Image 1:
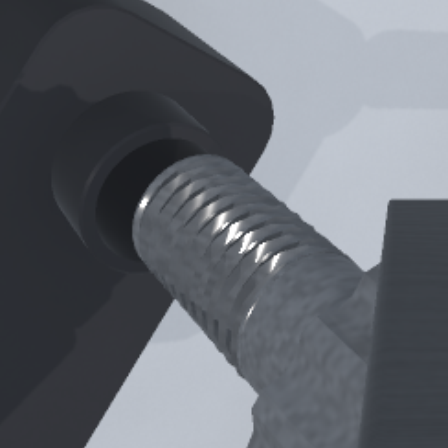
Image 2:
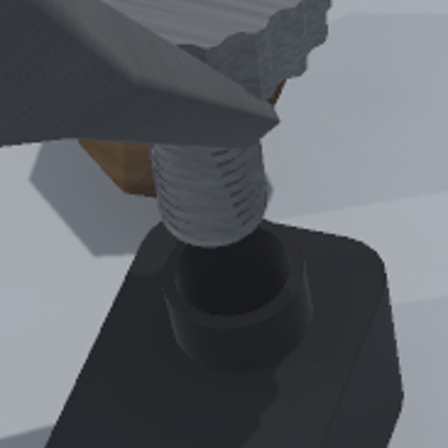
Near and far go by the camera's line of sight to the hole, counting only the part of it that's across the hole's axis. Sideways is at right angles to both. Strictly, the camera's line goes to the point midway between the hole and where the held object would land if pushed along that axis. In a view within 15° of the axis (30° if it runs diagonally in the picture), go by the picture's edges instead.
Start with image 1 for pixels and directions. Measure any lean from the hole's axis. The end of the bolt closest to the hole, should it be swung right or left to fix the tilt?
It should be swung right.
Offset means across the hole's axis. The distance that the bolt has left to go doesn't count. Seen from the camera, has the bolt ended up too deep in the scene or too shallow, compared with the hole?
Too shallow
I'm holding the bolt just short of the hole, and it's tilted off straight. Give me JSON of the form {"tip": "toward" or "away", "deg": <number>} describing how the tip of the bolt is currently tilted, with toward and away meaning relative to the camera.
{"tip": "toward", "deg": 2}
